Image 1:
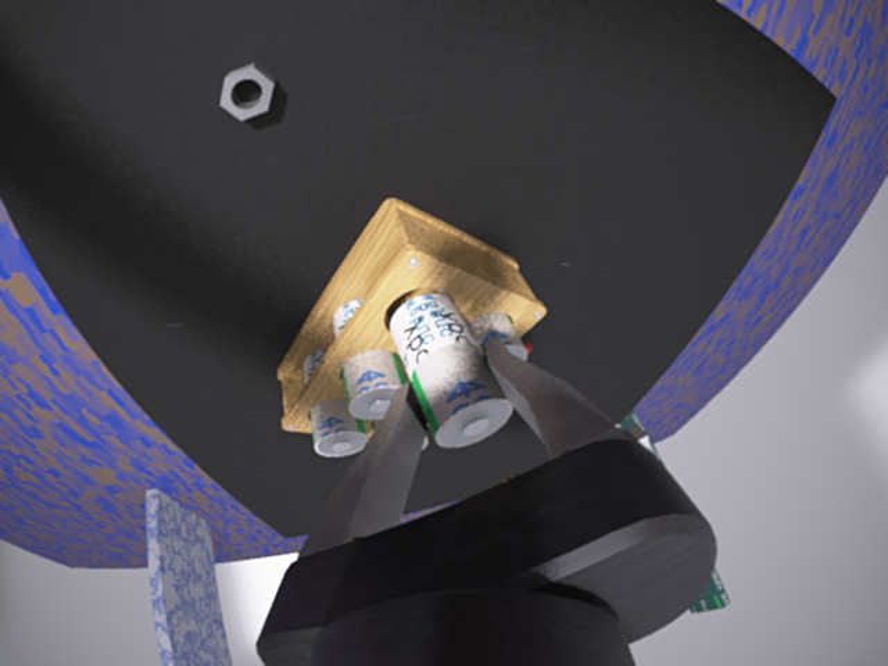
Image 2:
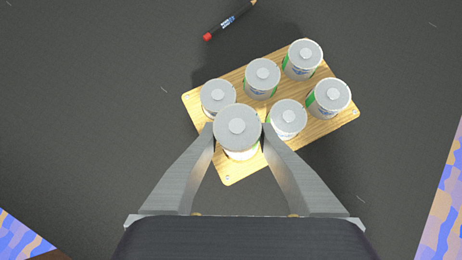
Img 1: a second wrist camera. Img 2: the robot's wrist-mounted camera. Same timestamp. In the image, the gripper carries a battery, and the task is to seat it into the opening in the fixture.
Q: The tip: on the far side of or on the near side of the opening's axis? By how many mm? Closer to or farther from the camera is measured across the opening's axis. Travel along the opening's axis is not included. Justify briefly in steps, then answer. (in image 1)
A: Tip at [423, 320], opening at [419, 314]
Gap along the axis ≈ 2.9 mm
Pushed straight in, it lands at [421, 315]
Its miss has a component of 2.0 px to the far side
Scale that way ≈ 1.34 px/mm
Offset = 2.0 / 1.34 = 1.5 mm
Answer: far side, 1.5 mm

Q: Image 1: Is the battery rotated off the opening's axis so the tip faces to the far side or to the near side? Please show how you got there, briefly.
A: Tip at [423, 320]
50 mm back along its center line: [464, 403]
If it were straight, that would be at [456, 409]
The difference has a component of 2.1 px to the near side
At about 1.07 px/mm, that's 2.1 / 1.07 = 2.0 mm
Its tail end leans asin(2.0 / 50) = 2° that way, so its tip points to the far side
Answer: far side
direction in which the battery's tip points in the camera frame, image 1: [-0.37, -0.70, 0.61]
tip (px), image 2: [240, 142]
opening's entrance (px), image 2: [240, 144]
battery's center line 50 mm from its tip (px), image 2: [237, 130]
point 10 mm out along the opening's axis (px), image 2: [241, 142]
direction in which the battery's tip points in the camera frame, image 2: [0.08, 0.23, 0.97]
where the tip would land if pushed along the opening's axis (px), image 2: [240, 143]

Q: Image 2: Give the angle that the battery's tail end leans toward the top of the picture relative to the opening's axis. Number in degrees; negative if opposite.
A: -1

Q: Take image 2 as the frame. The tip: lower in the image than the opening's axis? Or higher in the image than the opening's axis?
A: higher
